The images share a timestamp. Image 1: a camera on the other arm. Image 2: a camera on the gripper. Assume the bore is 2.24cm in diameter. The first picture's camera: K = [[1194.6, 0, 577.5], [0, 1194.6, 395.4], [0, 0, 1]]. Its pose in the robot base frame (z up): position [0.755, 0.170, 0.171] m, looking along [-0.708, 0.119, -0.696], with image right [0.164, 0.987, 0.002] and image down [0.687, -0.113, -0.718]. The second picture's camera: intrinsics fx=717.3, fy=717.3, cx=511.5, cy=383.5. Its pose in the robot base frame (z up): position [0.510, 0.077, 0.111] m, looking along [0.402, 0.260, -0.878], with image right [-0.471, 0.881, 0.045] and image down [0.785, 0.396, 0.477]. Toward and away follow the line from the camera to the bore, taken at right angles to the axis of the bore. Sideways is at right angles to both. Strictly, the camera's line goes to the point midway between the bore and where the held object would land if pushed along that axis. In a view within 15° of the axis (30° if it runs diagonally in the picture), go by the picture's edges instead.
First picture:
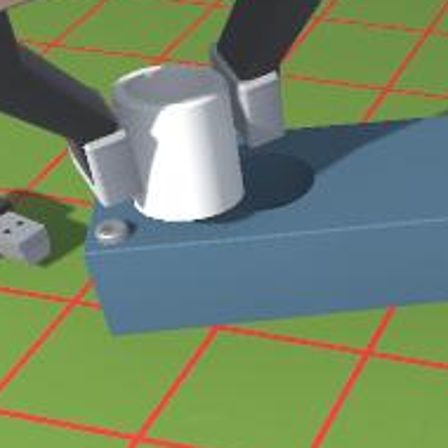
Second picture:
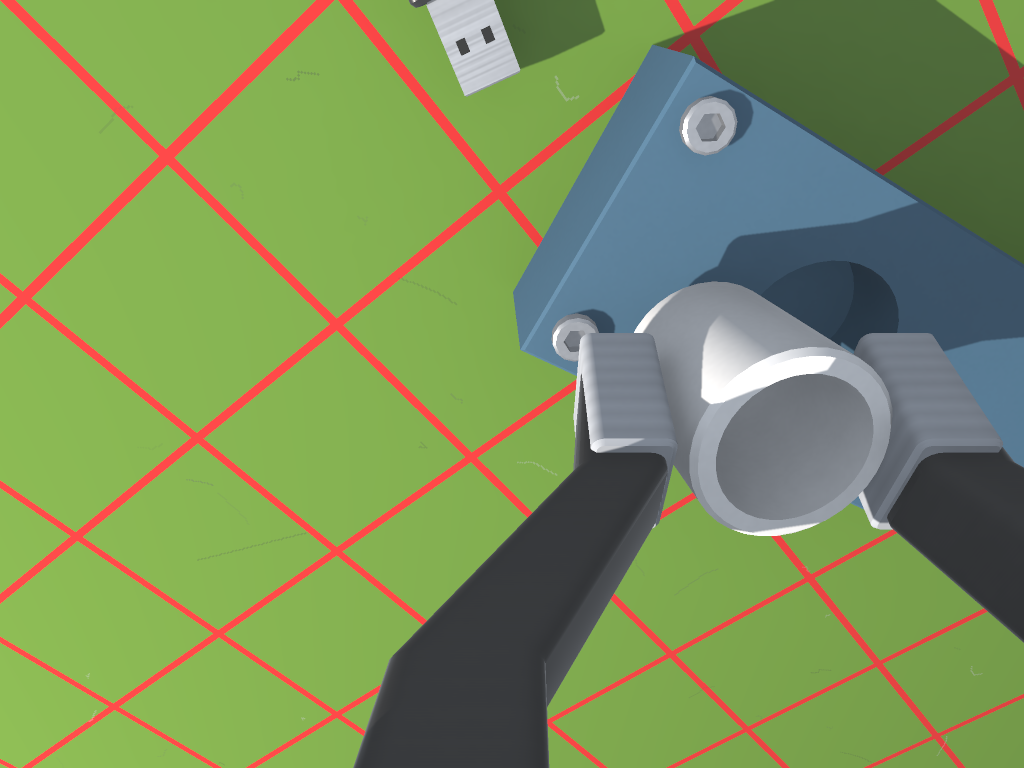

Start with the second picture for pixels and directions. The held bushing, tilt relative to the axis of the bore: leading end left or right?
Left
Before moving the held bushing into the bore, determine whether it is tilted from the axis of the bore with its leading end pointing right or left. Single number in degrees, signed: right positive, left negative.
-7
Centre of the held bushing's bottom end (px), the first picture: [189, 195]
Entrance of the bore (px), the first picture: [263, 181]
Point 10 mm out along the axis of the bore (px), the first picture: [255, 141]
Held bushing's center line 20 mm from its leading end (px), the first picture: [173, 105]
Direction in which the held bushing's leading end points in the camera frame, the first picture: [-0.03, 0.80, 0.60]
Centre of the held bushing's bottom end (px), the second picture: [703, 362]
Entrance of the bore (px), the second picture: [817, 338]
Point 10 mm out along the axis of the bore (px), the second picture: [850, 371]
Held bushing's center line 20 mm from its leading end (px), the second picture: [774, 430]
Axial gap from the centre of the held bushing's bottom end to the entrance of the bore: 0.0041 m
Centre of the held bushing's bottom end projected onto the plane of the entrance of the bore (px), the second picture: [695, 348]
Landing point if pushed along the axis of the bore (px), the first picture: [193, 211]
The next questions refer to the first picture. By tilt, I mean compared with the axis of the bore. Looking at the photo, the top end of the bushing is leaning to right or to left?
right
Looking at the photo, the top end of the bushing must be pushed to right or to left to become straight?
left
